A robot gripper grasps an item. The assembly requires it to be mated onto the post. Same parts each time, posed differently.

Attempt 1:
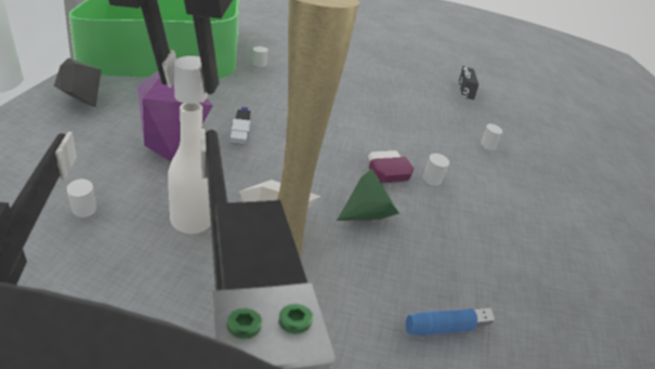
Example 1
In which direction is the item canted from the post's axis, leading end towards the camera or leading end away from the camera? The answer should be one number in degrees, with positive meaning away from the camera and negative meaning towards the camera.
0
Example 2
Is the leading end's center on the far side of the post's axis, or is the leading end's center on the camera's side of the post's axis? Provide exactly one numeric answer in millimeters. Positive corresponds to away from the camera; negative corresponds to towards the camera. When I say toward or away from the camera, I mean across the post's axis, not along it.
0.0

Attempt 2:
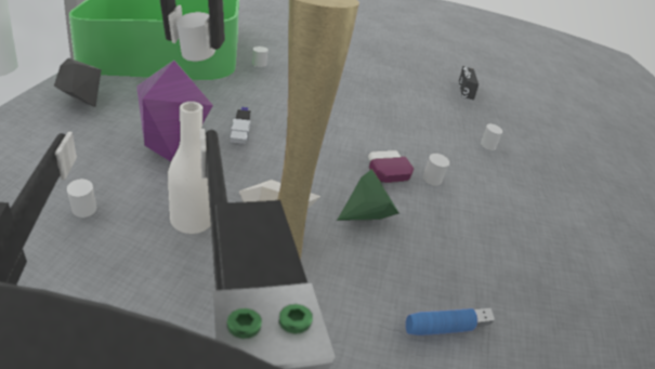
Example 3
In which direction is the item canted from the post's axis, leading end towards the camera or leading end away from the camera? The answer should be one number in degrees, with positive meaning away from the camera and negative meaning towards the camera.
8
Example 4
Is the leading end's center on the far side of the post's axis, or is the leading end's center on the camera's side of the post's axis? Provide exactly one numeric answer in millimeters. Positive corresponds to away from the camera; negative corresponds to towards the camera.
8.0

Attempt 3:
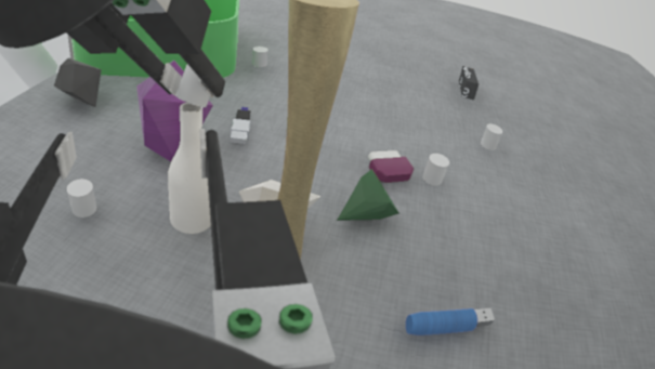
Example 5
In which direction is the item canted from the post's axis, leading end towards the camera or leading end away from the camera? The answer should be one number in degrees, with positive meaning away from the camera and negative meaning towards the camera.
-18
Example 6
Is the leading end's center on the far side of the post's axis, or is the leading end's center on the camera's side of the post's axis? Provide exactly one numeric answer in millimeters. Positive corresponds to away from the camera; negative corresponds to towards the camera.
-0.2

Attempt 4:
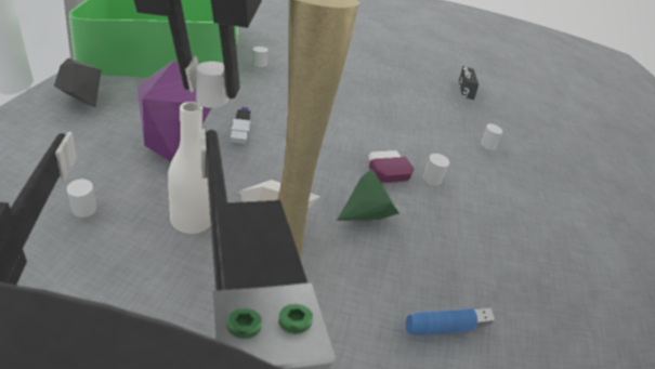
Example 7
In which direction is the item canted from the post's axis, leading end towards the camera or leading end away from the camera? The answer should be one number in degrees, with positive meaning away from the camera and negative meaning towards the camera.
0
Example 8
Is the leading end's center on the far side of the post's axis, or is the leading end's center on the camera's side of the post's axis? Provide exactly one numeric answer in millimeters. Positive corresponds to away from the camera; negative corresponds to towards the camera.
4.9

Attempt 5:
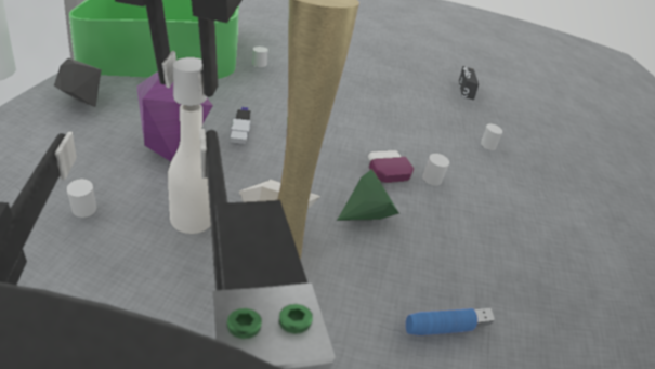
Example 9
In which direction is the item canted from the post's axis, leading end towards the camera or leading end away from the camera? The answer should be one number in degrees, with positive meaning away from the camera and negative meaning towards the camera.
0
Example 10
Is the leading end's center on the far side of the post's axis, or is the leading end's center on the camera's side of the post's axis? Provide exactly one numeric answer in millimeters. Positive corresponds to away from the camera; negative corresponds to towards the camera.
-0.1

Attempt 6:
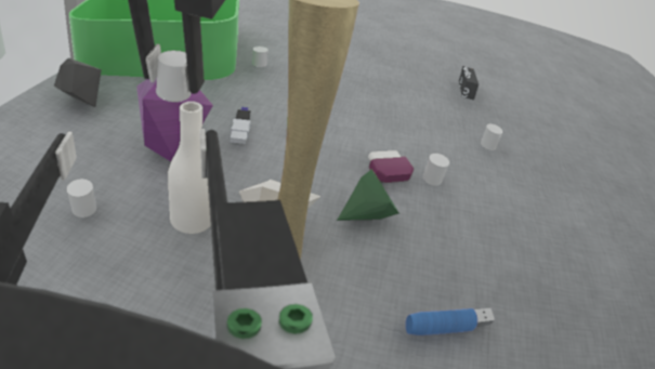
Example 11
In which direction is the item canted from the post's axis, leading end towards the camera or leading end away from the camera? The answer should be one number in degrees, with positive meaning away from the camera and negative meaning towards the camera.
3
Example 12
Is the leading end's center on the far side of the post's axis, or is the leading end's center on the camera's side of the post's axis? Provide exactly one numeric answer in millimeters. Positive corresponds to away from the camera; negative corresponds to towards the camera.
-7.7

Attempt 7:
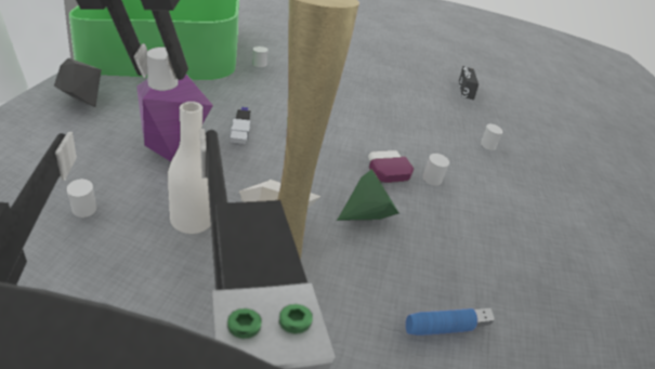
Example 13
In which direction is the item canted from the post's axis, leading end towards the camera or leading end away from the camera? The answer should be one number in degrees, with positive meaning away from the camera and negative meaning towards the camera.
1
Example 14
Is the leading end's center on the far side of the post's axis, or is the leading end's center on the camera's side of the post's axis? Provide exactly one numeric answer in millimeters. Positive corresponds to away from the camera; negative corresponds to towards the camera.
21.9

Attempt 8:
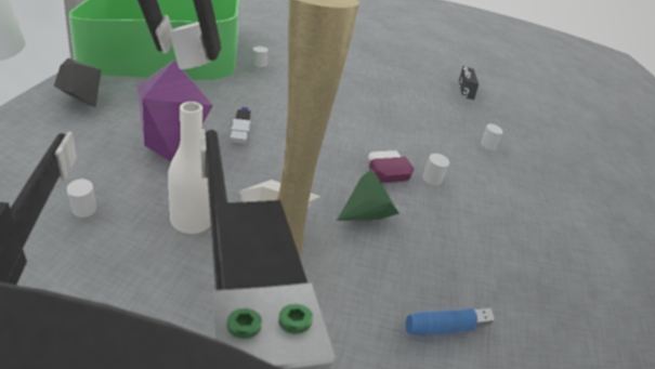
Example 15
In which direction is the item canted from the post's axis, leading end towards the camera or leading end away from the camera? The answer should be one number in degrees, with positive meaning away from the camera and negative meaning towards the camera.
-14
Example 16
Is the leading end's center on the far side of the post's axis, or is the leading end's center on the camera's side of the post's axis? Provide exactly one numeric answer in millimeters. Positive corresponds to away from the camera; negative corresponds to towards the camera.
-4.1
